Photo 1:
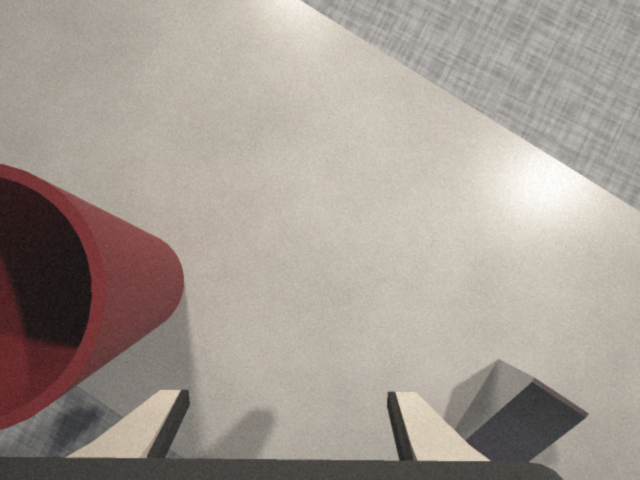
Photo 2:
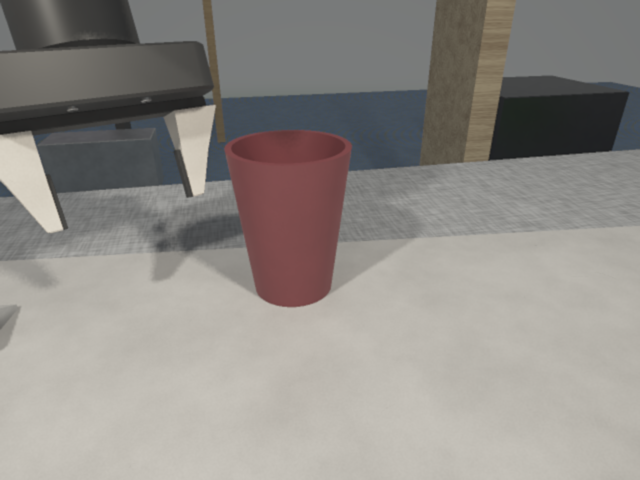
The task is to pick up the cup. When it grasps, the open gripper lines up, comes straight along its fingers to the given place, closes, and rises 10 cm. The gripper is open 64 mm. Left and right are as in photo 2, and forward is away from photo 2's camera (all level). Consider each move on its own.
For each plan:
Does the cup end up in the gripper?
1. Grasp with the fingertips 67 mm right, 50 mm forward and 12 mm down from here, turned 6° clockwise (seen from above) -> No
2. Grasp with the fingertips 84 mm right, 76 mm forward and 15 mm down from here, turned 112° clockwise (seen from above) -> No
